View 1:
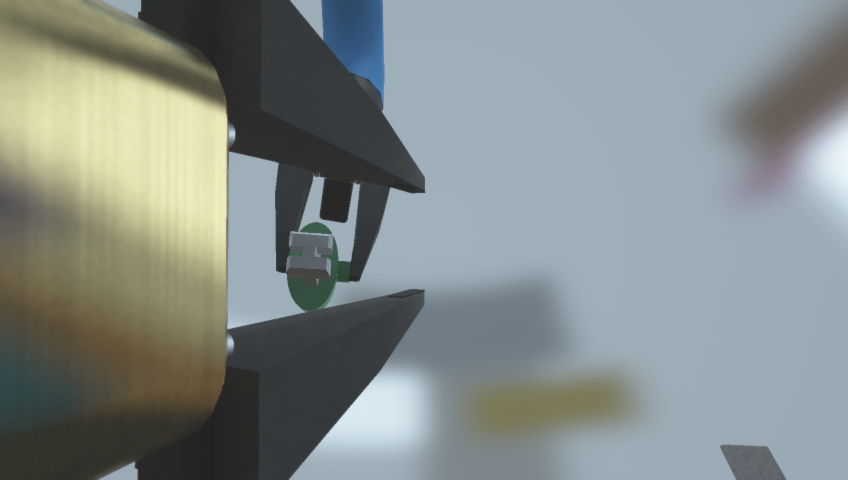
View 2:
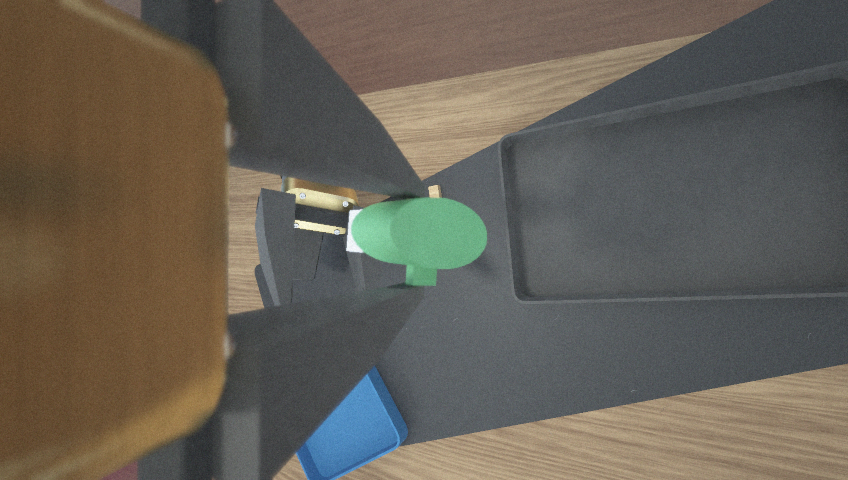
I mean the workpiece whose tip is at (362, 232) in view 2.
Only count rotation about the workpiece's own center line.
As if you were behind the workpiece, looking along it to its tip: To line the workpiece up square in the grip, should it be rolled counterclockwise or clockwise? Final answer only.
counterclockwise
